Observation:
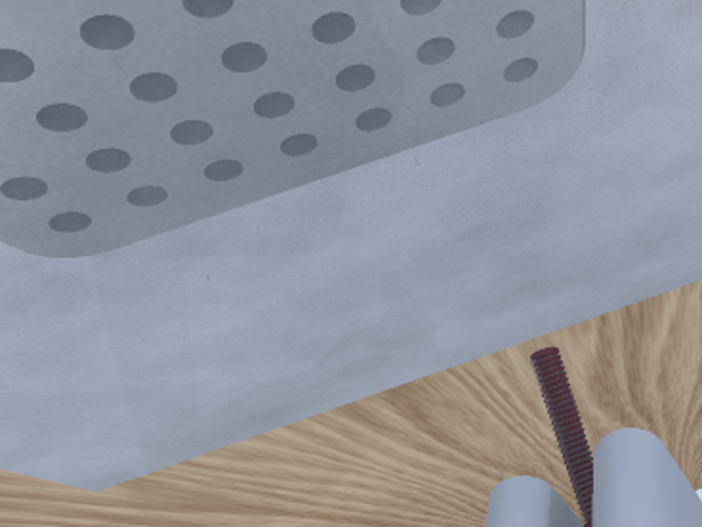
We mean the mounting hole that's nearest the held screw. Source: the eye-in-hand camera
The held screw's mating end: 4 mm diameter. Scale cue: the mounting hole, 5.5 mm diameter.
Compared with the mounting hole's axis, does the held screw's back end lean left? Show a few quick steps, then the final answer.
Tip at [544, 352]
20 mm back along its center line: [591, 501]
If it were straight, that would be at [599, 498]
The difference has a component of 8.3 px left
At about 8.01 px/mm, that's 8.3 / 8.01 = 1.0 mm
Its back end leans asin(1.0 / 20) = 3° that way, so its tip points right
Final answer: Yes

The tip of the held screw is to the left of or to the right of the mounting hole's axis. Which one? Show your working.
Tip at [544, 352], mounting hole at [435, 51]
Gap along the axis ≈ 44.7 mm
Pushed straight in, it lands at [428, 46]
Its miss has a component of 5.0 px left
Scale that way ≈ 7.44 px/mm
Offset = 5.0 / 7.44 = 0.7 mm
Final answer: Left

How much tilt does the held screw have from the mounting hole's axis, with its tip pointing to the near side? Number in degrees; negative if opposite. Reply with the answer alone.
+1

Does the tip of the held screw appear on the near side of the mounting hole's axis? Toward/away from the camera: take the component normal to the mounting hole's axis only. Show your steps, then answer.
Tip at [544, 352], mounting hole at [435, 51]
Gap along the axis ≈ 44.7 mm
Pushed straight in, it lands at [428, 46]
Its miss has a component of 6.8 px to the near side
Scale that way ≈ 4.76 px/mm
Offset = 6.8 / 4.76 = 1.4 mm
Final answer: Yes
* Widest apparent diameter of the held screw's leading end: 30 px
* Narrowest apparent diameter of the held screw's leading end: 8 px
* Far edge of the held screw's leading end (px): [545, 355]
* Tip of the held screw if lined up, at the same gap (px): [550, 353]
